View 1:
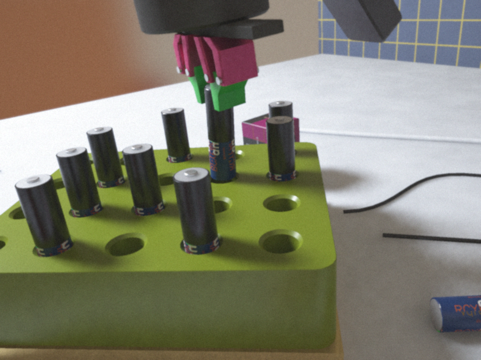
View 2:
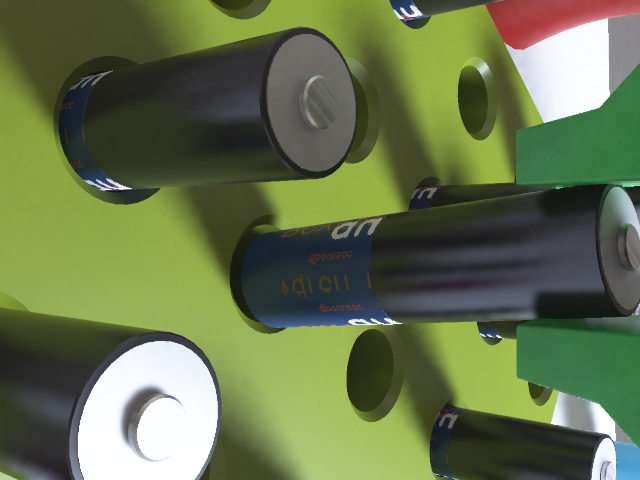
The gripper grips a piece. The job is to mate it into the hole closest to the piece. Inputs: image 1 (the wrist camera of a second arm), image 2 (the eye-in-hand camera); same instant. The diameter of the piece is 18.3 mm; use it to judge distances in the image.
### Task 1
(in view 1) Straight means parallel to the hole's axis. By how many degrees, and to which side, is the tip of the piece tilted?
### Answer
3.0° to the left
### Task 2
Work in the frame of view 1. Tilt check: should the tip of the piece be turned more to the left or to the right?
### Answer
right
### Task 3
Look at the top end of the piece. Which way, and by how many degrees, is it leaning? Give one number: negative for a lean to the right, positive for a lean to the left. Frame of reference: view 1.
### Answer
-3.0°
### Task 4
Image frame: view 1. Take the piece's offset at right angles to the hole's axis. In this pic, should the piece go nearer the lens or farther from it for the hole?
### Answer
Nearer
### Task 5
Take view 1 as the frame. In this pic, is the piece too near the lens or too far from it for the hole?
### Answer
Too far
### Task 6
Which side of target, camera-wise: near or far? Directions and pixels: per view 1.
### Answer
Far.
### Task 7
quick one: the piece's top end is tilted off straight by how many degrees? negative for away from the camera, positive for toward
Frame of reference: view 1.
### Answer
+5.7°
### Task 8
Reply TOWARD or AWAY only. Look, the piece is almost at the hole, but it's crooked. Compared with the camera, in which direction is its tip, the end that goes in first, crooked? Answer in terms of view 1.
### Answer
AWAY
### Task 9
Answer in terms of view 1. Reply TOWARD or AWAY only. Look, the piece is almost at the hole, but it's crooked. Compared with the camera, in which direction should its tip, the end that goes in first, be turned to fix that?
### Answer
TOWARD
